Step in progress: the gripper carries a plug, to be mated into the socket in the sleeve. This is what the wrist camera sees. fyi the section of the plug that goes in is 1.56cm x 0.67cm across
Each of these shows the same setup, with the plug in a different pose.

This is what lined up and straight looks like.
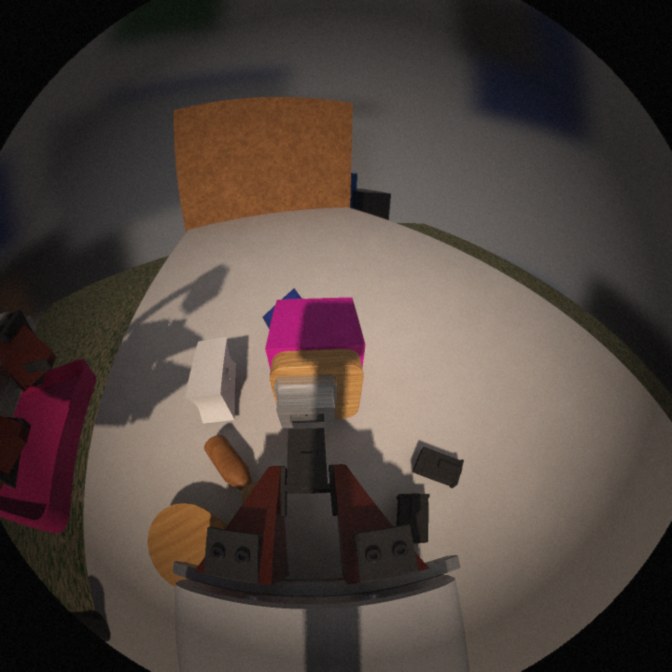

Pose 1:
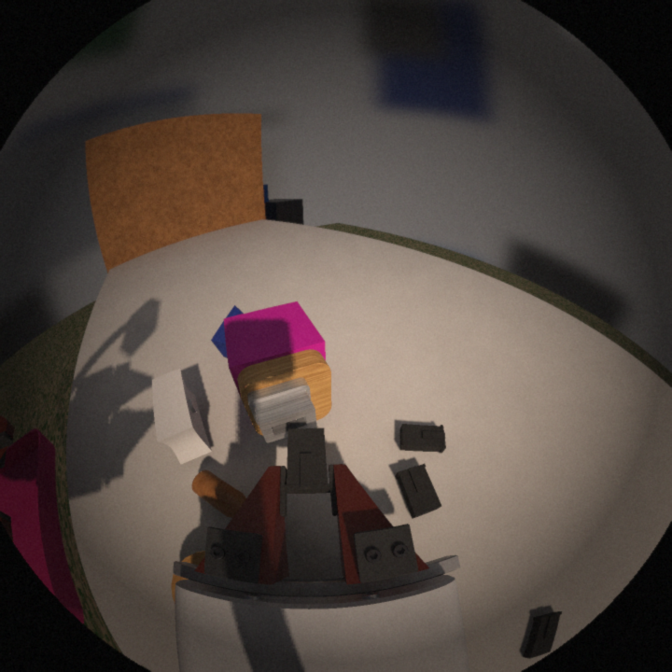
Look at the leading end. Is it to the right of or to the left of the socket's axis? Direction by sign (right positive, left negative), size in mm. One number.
6.1
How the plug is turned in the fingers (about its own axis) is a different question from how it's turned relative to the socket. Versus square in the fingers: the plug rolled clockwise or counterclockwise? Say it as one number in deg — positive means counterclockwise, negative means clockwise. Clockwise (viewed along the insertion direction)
0.0

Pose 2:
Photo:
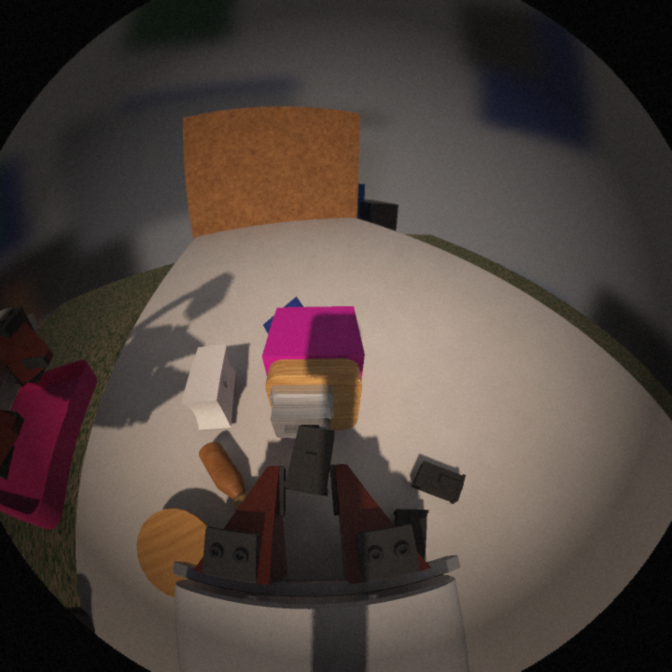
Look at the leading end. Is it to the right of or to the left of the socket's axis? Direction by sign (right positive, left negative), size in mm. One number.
6.9
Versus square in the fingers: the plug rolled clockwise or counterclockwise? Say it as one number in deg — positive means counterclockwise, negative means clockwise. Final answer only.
0.7

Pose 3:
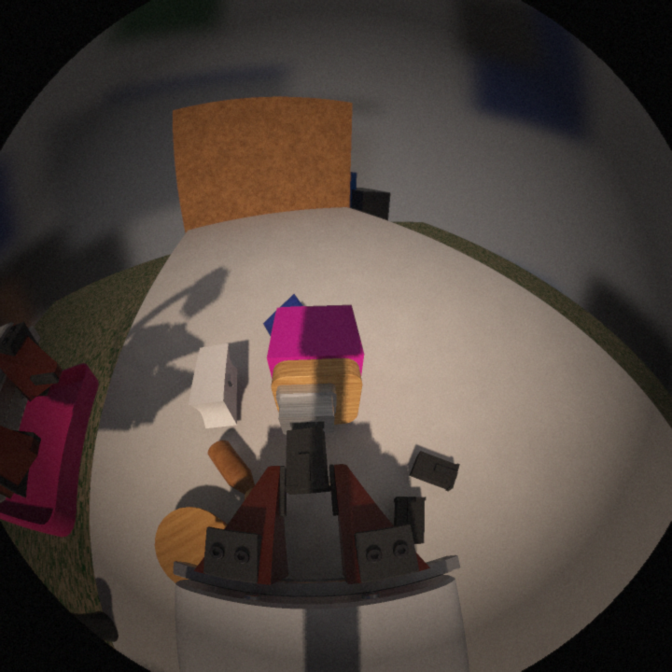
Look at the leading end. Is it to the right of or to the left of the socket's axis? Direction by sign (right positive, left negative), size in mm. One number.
-0.7
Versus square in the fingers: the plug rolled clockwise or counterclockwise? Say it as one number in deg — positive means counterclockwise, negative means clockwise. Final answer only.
11.8

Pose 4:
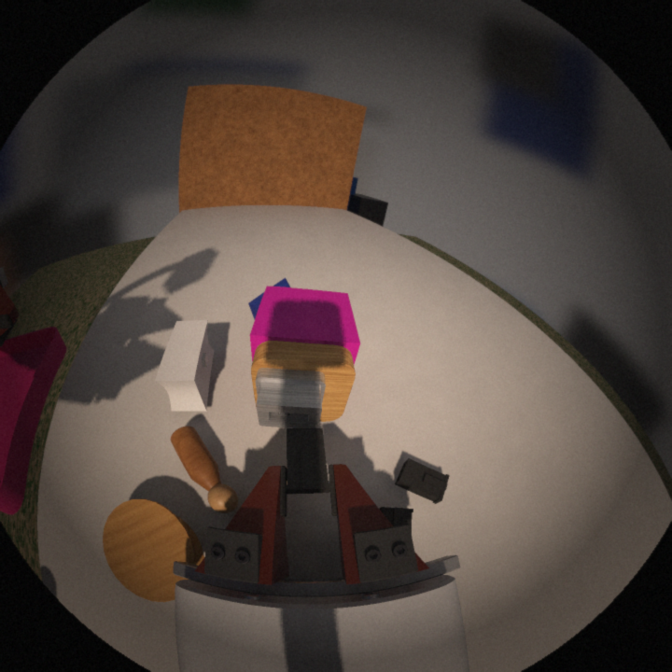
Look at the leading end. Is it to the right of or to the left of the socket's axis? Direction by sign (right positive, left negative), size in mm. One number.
6.7
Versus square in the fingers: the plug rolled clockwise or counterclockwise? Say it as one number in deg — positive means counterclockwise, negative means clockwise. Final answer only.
-6.8

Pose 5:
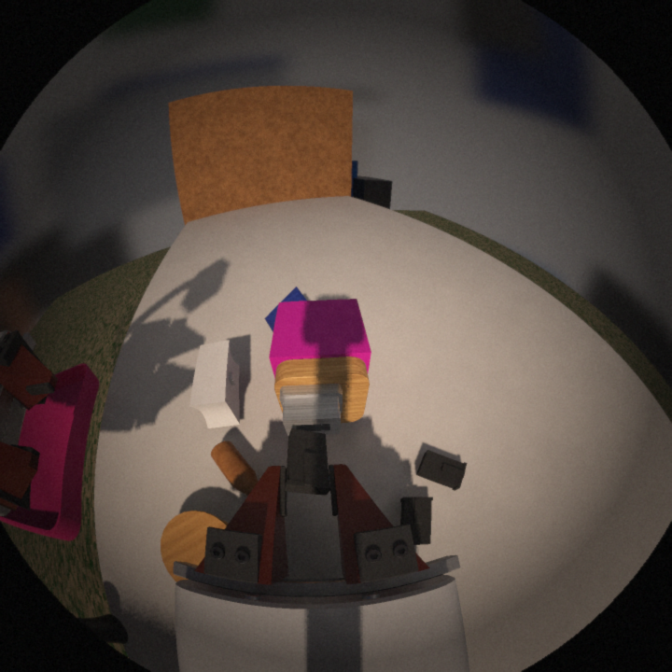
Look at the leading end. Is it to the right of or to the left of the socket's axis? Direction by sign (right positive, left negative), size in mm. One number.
-2.8
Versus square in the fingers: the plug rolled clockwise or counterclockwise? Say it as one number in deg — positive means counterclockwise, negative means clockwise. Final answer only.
-19.3

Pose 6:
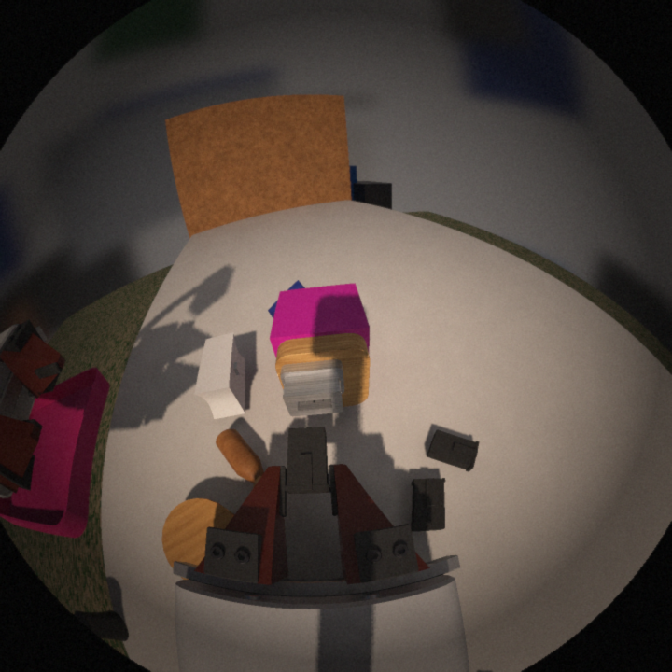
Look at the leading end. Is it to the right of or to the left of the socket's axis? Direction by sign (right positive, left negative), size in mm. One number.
-3.1
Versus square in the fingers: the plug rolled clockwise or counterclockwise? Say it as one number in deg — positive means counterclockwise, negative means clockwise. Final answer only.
6.3

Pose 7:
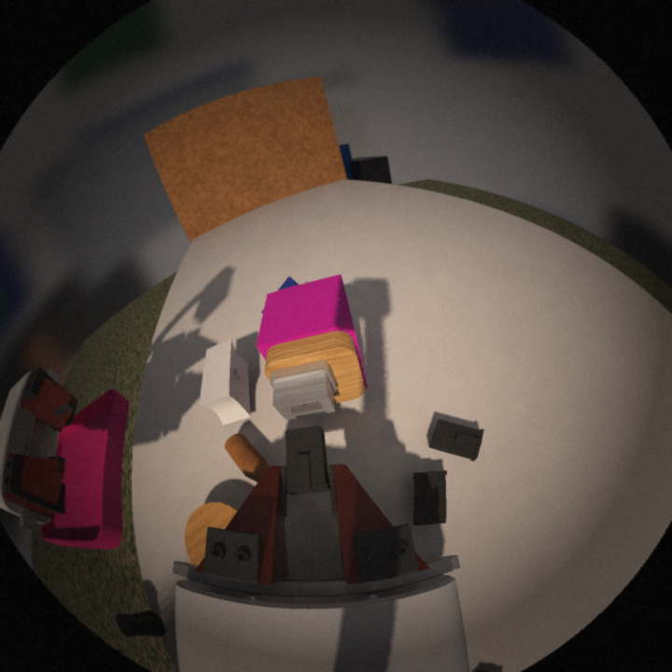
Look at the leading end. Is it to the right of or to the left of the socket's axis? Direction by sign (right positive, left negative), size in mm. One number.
-0.1
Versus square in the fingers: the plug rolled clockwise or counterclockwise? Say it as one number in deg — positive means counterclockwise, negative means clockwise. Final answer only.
14.0
